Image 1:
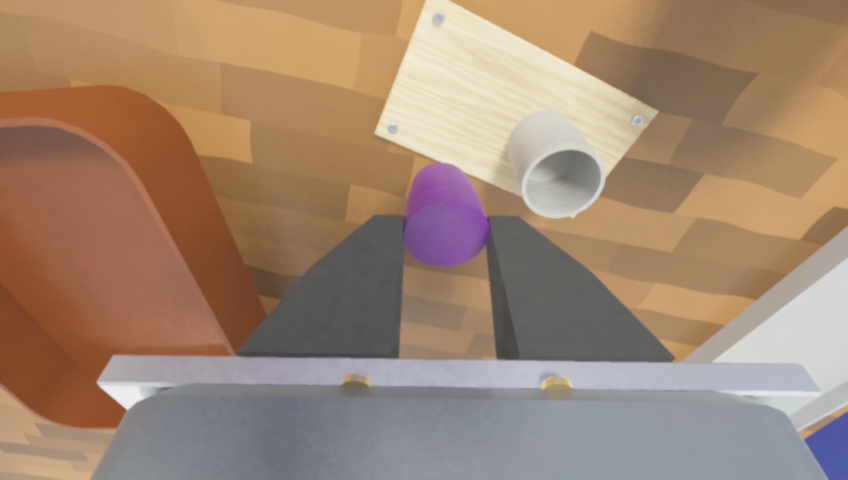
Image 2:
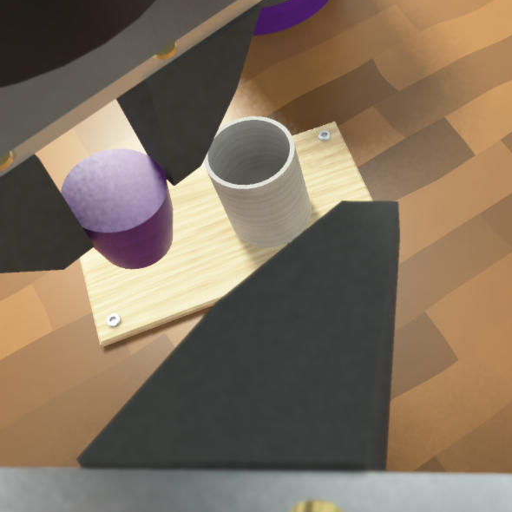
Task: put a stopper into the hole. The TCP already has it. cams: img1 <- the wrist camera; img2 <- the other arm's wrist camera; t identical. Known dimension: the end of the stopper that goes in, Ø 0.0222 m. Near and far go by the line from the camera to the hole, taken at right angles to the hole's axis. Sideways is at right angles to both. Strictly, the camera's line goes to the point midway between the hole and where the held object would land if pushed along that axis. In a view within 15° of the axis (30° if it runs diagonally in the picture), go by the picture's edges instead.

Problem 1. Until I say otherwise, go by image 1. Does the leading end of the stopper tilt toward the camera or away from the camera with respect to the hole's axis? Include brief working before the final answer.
If it were straight, the stopper would be seen about 29° from end-on
It's seen about 35° from end-on
Its back end leans 35 - 29 = 6° away from the camera, so its leading end points toward the camera
So: toward
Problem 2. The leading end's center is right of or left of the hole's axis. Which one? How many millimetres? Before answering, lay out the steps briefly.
Leading end at (439, 187), hole at (563, 183)
Gap along the axis ≈ 1.3 mm
Pushed straight in, it lands at (439, 185)
Its miss has a component of 119.2 px left
Scale that way ≈ 3.26 px/mm
Offset = 119.2 / 3.26 = 36.6 mm
So: left, 36.6 mm
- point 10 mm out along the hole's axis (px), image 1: (571, 200)
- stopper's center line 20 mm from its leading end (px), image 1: (445, 228)
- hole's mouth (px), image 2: (249, 151)
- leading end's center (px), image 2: (137, 238)
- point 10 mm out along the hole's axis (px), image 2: (240, 128)
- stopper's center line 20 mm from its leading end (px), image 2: (117, 196)
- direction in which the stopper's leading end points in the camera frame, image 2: [-0.12, 0.49, 0.87]
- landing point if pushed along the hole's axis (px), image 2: (138, 241)
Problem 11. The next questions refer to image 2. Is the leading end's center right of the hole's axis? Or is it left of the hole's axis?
left
